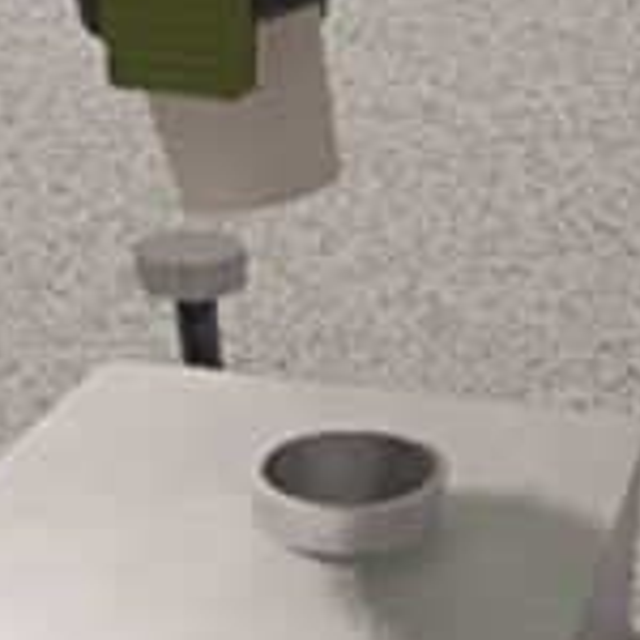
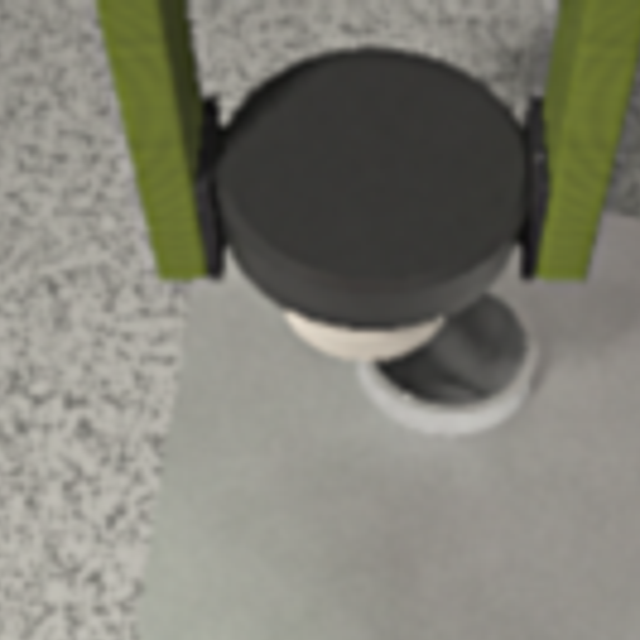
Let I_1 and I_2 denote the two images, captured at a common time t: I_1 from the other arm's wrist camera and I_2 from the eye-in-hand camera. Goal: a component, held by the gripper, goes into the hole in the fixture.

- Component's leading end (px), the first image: (261, 186)
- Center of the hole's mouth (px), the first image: (348, 466)
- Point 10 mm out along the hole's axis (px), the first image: (344, 382)
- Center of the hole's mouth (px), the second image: (448, 341)
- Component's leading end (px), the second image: (365, 286)
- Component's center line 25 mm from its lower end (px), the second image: (373, 174)
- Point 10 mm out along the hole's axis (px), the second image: (454, 299)
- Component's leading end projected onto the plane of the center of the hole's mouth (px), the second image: (362, 408)
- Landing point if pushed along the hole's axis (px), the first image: (278, 421)
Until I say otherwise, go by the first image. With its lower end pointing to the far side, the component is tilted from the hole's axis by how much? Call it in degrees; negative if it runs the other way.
-1
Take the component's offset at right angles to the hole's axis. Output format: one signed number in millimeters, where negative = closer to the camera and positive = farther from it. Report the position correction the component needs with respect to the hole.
-13.2
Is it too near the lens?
No
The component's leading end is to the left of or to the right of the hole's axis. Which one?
Left
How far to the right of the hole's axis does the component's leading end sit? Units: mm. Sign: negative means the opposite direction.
-8.0
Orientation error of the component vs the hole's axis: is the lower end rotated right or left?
Right
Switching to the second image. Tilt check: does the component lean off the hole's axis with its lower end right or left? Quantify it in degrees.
Left, 2 degrees
